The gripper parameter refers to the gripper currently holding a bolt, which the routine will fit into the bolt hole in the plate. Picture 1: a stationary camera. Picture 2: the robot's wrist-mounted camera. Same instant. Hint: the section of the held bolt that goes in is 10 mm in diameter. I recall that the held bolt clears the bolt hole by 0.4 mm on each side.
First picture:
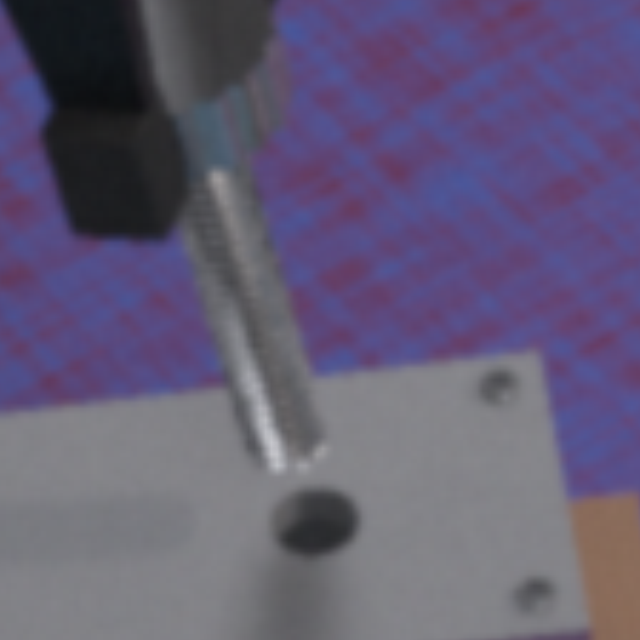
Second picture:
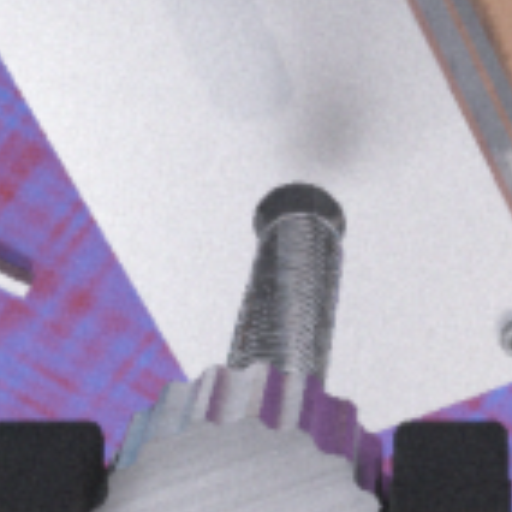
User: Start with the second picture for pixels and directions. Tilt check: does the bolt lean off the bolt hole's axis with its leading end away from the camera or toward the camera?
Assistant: away

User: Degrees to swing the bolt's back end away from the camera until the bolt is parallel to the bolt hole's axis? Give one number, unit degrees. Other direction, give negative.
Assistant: 8.7

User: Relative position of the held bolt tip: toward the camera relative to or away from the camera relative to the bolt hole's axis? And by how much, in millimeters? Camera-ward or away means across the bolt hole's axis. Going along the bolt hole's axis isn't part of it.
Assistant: toward, 3 mm

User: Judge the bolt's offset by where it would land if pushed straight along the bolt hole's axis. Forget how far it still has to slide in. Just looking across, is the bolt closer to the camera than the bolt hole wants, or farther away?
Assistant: closer
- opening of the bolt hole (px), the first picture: (314, 521)
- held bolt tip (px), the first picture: (287, 444)
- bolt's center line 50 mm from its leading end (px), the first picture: (196, 133)
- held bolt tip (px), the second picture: (300, 252)
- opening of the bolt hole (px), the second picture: (299, 223)
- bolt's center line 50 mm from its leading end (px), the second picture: (255, 472)
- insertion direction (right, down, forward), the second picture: [0.00, -0.38, 0.92]
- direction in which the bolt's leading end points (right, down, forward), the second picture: [0.00, -0.24, 0.97]
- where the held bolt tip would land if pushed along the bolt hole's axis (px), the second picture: (307, 200)
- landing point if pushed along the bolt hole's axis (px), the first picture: (293, 510)
